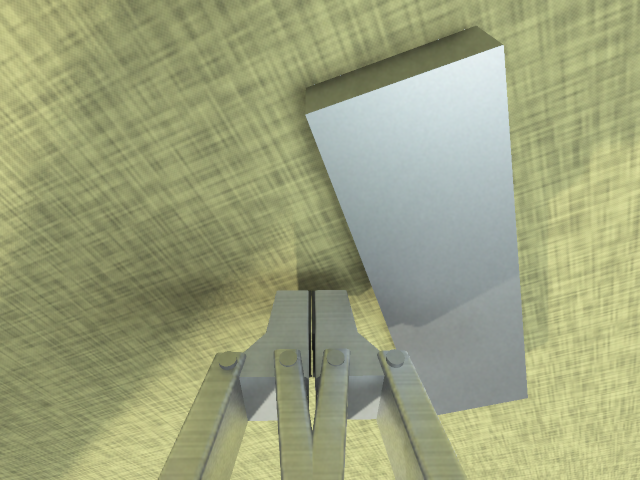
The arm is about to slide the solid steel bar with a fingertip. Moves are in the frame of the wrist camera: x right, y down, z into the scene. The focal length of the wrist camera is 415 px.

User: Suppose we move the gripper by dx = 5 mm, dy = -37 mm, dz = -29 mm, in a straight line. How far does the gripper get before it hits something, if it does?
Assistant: About 19 mm
